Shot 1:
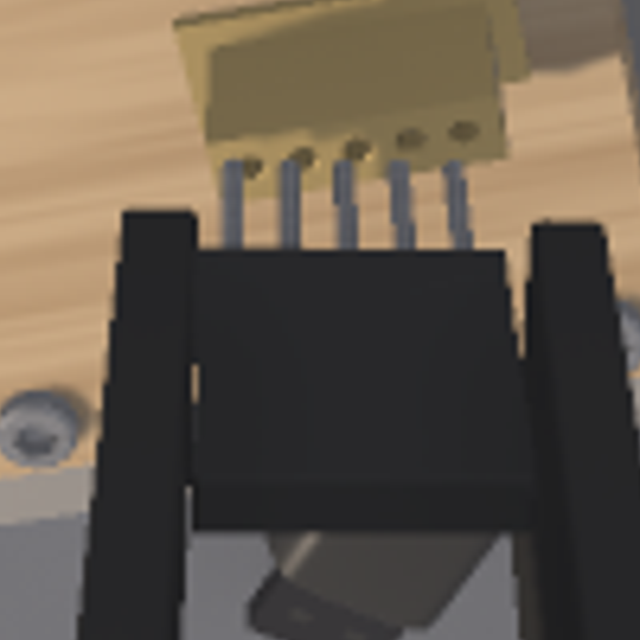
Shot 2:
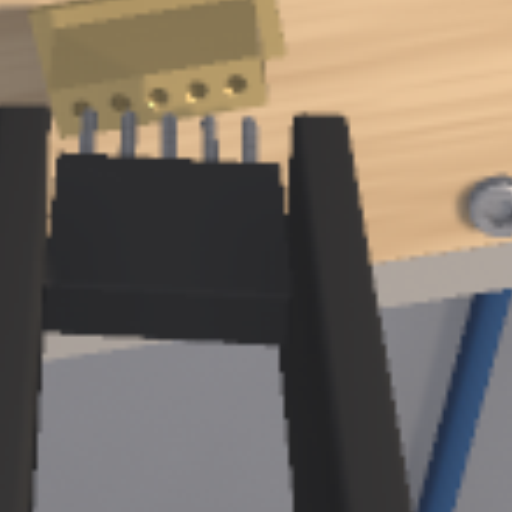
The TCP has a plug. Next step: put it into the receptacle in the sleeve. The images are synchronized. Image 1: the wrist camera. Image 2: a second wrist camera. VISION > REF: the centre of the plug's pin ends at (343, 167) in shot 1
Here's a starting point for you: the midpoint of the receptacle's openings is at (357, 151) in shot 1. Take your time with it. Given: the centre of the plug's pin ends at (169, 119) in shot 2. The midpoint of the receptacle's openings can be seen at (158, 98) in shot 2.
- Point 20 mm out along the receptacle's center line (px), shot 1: (367, 388)
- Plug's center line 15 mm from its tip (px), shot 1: (354, 353)
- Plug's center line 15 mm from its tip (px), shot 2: (167, 226)
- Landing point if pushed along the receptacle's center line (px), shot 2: (169, 104)
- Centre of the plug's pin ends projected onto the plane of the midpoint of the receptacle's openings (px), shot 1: (342, 144)
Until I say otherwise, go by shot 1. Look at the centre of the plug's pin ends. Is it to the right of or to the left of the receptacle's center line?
Left
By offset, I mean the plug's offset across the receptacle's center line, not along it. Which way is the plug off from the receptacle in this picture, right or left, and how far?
Left, 0.9 mm
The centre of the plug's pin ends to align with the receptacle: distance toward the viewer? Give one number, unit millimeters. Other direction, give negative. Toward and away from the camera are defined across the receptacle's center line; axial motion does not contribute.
-0.6
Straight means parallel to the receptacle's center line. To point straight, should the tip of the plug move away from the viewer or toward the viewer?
away
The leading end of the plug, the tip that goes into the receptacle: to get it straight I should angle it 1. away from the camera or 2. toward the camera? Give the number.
1
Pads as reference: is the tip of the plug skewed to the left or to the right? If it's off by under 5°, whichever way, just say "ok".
ok
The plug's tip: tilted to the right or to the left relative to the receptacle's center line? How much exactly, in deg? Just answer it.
1° left
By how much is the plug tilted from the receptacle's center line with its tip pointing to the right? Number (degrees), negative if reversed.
-1
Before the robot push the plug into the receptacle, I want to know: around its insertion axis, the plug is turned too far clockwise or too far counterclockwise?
Too far clockwise
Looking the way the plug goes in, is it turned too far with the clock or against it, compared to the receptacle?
With it
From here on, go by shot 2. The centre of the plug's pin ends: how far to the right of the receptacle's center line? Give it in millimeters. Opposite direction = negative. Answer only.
+1.0
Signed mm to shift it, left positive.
1.0 mm
